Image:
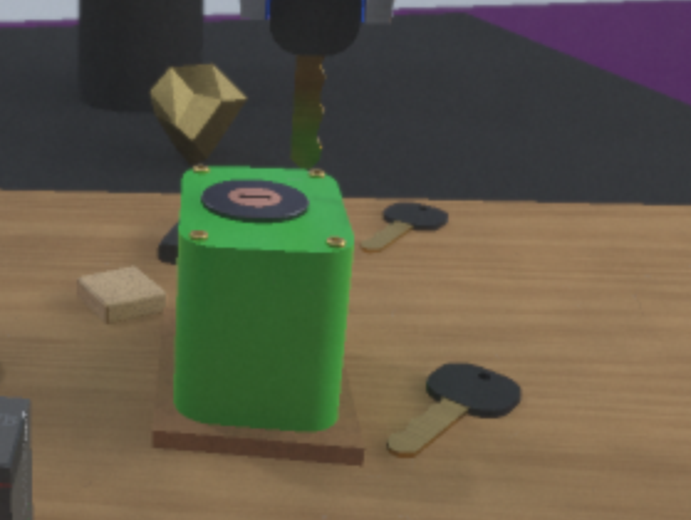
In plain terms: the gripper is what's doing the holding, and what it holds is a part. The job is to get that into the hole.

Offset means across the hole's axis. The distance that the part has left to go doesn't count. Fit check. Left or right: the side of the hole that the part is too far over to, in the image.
Right
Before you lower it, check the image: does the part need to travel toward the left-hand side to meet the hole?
Yes
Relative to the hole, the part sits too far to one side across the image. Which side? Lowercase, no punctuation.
right
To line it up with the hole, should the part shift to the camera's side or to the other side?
the camera's side
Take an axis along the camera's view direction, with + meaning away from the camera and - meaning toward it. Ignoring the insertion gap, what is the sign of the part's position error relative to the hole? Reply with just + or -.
+
